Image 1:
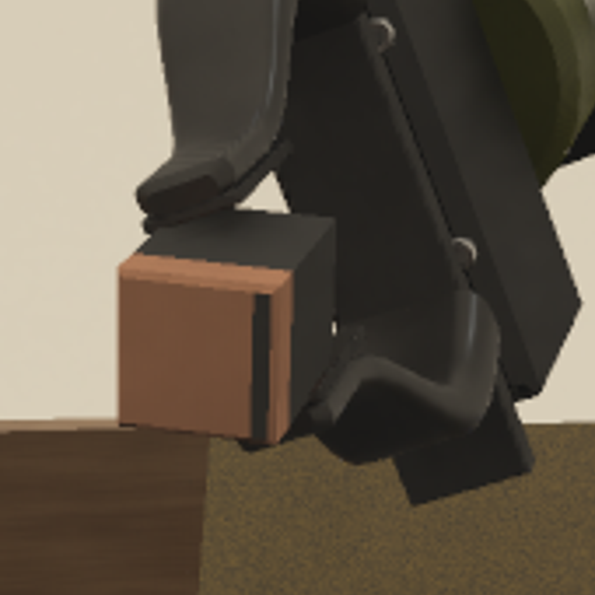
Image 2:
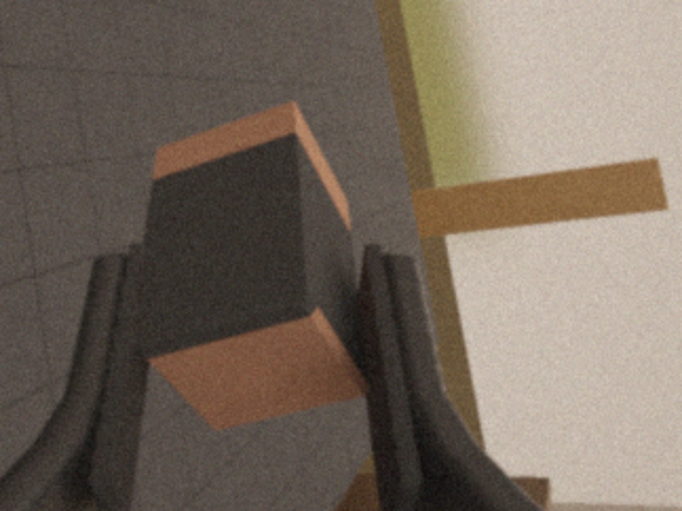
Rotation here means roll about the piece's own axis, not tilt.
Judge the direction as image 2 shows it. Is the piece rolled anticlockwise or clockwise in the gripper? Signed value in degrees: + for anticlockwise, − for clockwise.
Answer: 24
